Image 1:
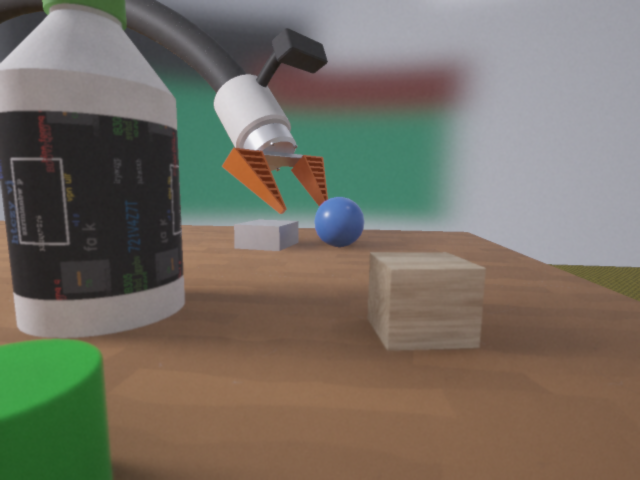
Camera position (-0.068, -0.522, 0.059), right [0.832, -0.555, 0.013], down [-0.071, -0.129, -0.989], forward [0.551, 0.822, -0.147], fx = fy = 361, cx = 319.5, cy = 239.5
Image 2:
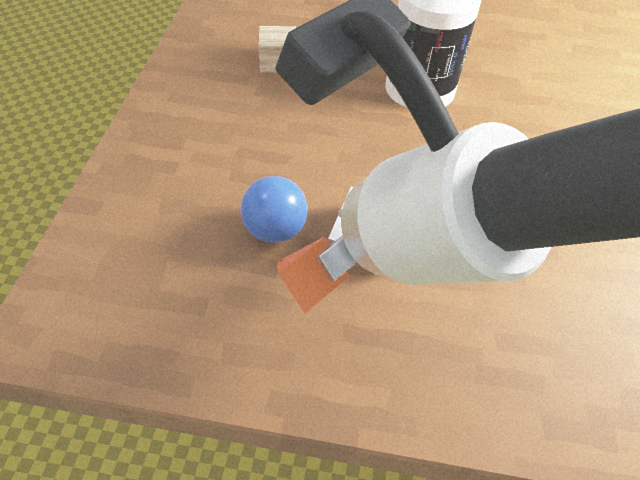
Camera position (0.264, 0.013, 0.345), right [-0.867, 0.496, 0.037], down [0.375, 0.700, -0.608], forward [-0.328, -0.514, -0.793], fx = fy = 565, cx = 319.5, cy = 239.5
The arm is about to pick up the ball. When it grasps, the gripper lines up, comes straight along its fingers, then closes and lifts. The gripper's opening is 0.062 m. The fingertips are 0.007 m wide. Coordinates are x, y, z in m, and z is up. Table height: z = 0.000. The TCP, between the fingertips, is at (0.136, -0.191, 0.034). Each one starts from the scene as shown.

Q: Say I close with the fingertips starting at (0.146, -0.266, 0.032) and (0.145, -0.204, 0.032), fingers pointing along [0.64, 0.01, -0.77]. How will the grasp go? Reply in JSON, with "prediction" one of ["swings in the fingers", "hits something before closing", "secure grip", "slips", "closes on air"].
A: {"prediction": "secure grip"}

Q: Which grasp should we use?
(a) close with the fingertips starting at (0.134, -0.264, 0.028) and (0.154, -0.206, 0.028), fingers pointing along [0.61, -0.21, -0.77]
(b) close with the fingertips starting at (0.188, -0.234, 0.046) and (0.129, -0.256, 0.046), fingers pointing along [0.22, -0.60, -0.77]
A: (a)
